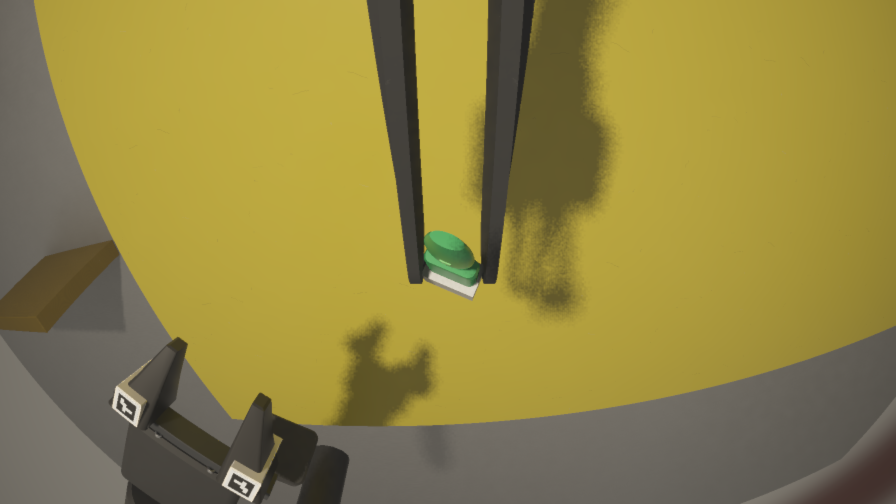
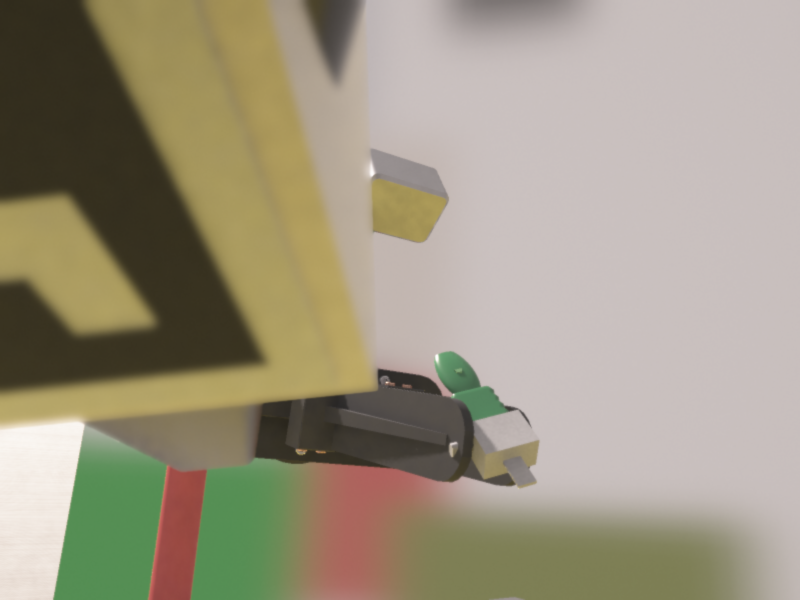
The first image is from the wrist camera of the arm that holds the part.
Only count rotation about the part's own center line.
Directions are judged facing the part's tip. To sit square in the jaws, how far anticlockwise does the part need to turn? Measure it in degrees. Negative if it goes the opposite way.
-23.7

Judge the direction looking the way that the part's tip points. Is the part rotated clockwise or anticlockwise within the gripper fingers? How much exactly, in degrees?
Clockwise, 23.7°

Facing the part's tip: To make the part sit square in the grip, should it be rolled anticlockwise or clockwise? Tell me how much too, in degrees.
Clockwise, 23.7°
